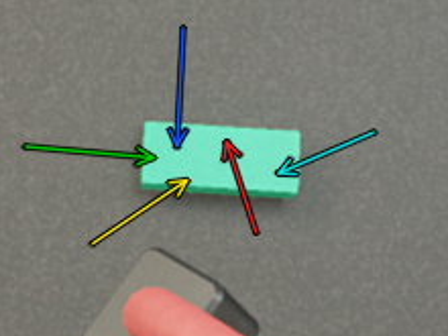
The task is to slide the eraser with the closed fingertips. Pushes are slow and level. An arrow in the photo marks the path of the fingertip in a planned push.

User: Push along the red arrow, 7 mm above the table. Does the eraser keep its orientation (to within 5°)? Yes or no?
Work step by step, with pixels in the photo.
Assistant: The push goes from [256, 233] to [226, 142].
In the photo, it goes mostly up.
The center of mass is at [219, 160].
The push's line passes right of the center of mass.
Pushing up, right of the center of mass, turns it counterclockwise.
Answer: No
